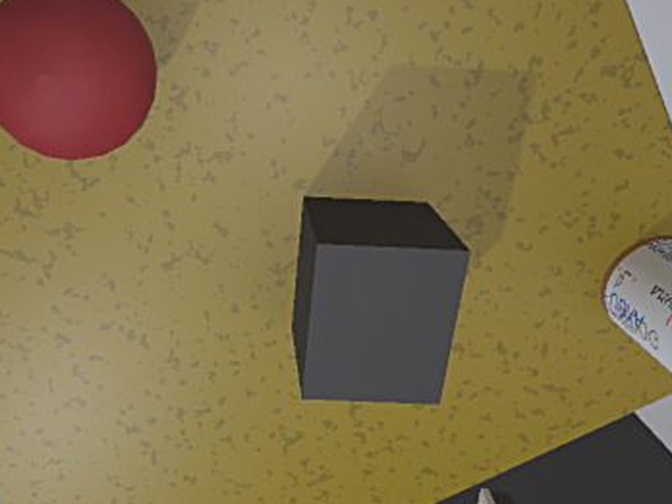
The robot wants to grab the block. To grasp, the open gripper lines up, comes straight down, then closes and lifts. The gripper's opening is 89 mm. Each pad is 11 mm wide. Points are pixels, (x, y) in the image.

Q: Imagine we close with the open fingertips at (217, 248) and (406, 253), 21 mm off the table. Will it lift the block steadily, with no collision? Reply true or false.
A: false
